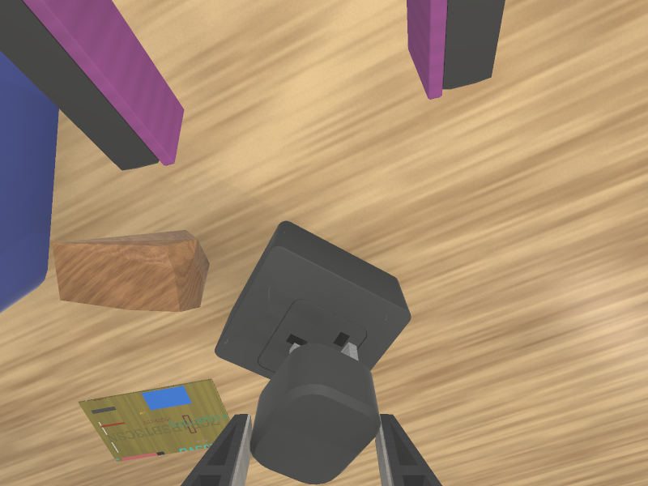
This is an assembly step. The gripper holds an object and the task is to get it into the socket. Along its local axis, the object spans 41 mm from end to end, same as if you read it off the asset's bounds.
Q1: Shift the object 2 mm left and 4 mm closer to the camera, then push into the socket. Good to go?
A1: No. That move goes the wrong way. Turn the object 2.4° counterclockwise, as seen from its rear end. Shift the object 2 mm left and 4 mm farther from the camera. Then push it straight in.
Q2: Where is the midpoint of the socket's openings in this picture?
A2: (311, 348)
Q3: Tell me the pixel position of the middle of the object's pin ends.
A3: (315, 356)
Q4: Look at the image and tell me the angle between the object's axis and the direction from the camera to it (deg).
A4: 40.5°
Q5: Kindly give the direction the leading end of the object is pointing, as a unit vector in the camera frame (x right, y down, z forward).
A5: [-0.01, -0.39, 0.92]
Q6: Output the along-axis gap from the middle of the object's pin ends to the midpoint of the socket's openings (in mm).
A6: 10 mm
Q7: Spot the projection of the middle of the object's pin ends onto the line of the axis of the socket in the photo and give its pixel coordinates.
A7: (310, 363)
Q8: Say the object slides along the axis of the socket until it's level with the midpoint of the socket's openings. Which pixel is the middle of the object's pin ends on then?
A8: (316, 341)
